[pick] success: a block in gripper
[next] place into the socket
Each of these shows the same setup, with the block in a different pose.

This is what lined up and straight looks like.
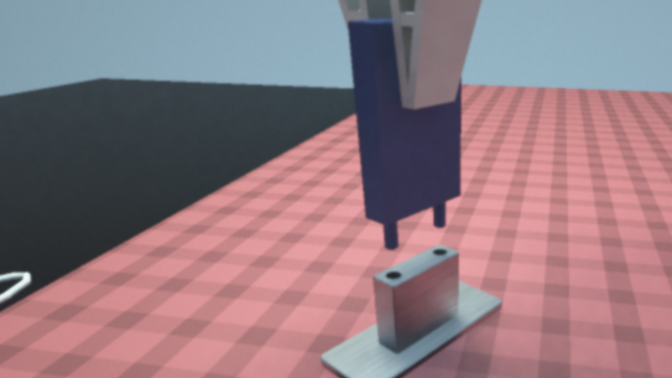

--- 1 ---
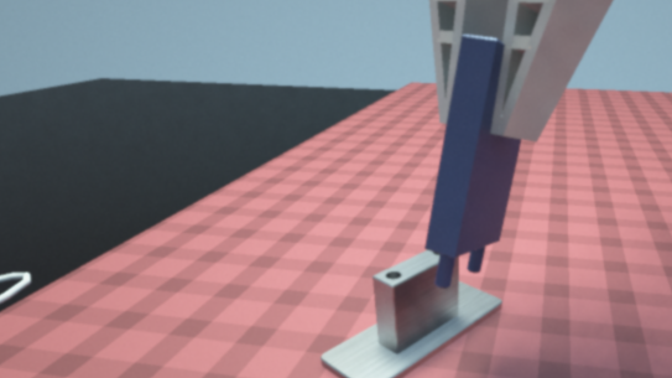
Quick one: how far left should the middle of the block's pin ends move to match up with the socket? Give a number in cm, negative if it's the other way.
+1.32
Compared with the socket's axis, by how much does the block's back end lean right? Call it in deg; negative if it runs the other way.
+11
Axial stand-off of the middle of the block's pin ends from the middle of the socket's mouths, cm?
0.55 cm

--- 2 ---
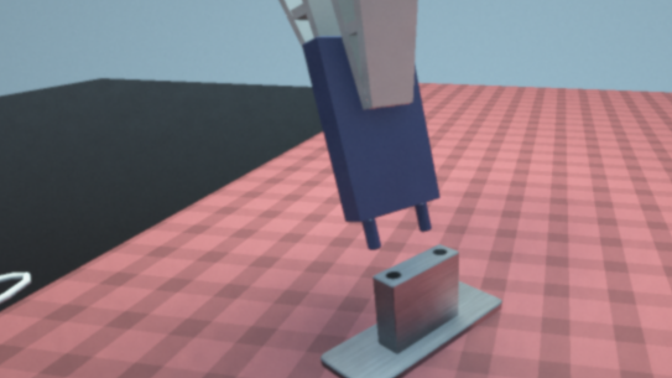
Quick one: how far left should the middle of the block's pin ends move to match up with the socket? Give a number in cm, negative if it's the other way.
-0.52
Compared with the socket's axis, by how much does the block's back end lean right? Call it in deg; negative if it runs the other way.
-9
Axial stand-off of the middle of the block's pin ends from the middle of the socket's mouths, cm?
0.64 cm

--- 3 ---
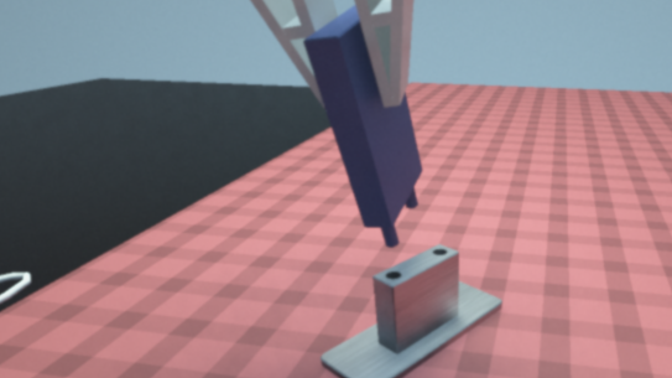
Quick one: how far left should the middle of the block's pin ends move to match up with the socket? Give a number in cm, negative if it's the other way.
-0.45
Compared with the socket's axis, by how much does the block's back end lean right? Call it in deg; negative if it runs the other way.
-10
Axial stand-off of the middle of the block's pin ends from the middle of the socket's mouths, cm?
1.23 cm

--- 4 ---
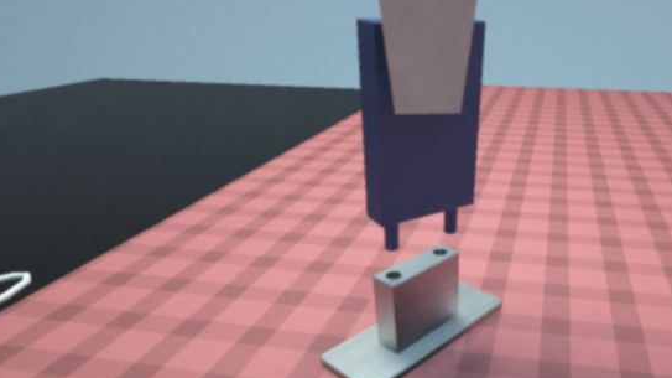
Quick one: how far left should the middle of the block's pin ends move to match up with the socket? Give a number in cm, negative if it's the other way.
+0.17
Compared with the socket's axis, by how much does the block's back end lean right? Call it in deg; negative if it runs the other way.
+2
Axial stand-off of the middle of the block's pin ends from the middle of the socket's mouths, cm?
1.04 cm

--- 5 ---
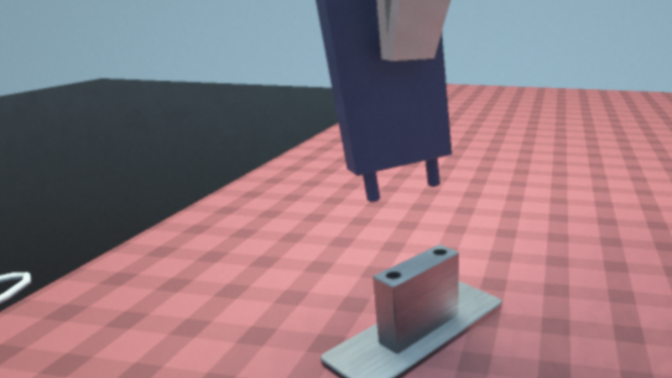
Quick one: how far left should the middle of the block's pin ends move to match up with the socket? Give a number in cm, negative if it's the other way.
-0.34
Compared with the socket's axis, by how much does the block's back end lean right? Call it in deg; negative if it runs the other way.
-5
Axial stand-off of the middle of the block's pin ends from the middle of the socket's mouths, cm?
2.17 cm

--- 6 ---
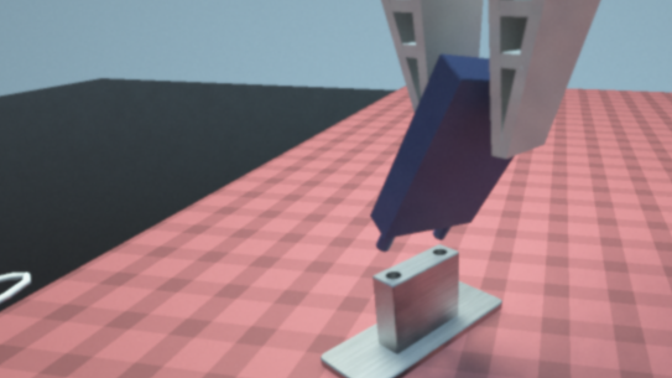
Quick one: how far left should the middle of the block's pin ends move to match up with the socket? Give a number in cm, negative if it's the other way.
-0.19
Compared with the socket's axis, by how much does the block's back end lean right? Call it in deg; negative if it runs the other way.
+22
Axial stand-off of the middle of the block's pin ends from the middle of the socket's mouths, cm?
0.97 cm

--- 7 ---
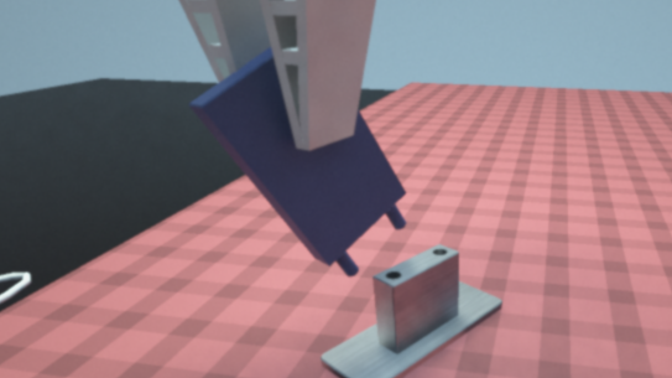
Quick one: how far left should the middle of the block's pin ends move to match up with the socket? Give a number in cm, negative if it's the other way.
-1.31
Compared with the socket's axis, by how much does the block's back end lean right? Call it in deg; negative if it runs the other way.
-24
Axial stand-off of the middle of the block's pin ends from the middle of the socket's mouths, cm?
0.75 cm
